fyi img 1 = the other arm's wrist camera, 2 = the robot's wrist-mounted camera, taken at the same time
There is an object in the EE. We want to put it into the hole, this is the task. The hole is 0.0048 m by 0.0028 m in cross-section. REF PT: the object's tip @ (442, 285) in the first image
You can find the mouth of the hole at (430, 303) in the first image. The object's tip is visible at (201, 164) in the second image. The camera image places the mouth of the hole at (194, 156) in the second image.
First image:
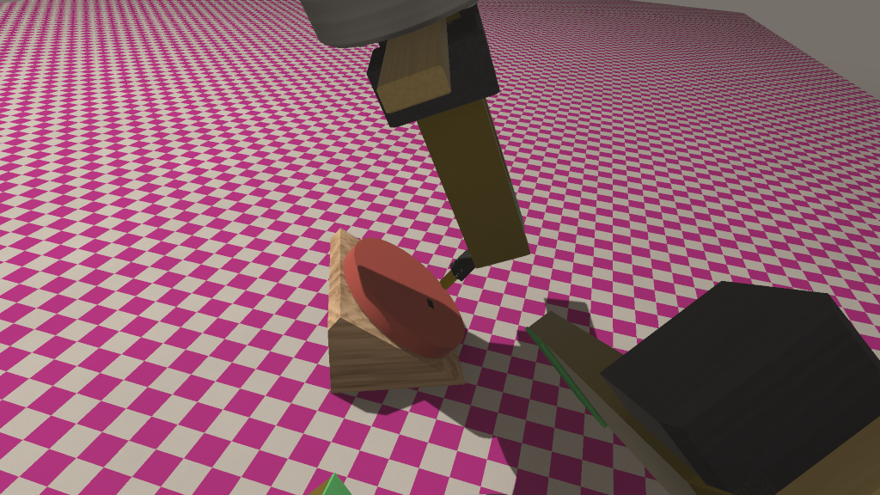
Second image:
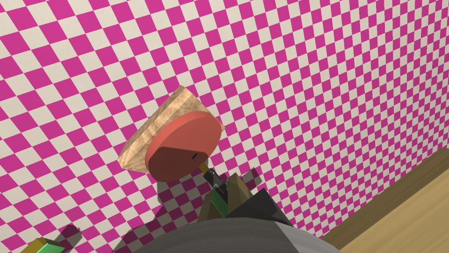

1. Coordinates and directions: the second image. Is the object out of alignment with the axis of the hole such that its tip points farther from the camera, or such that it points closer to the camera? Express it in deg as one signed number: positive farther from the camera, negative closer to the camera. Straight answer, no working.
-1
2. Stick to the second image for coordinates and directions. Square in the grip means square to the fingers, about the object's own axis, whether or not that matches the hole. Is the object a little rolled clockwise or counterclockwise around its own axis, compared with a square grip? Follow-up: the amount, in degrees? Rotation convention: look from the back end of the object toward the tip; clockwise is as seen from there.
Hard to tell from this view: probably between 25° clockwise and 14° counterclockwise. I'd look again from closer, or from another side.
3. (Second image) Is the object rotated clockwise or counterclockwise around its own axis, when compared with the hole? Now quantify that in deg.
Can't tell exactly from this view: somewhere between 22° clockwise and 17° counterclockwise. A closer look or another angle would help.
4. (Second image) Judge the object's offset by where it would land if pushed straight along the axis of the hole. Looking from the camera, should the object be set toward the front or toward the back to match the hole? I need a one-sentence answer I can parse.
It should be set toward the back.
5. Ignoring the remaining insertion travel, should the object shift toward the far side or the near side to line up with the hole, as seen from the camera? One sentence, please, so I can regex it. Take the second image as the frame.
It should shift toward the far side.
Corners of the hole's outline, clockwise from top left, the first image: (427, 298), (432, 301), (433, 308), (428, 305)
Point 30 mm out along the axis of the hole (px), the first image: (481, 253)
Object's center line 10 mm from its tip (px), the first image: (460, 268)
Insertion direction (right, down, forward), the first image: [-0.66, 0.68, 0.32]
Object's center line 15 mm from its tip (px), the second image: (215, 180)
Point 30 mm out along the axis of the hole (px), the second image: (221, 186)
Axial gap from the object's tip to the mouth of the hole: 10 mm
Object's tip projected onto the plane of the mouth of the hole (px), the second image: (193, 155)
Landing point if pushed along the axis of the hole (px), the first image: (426, 301)
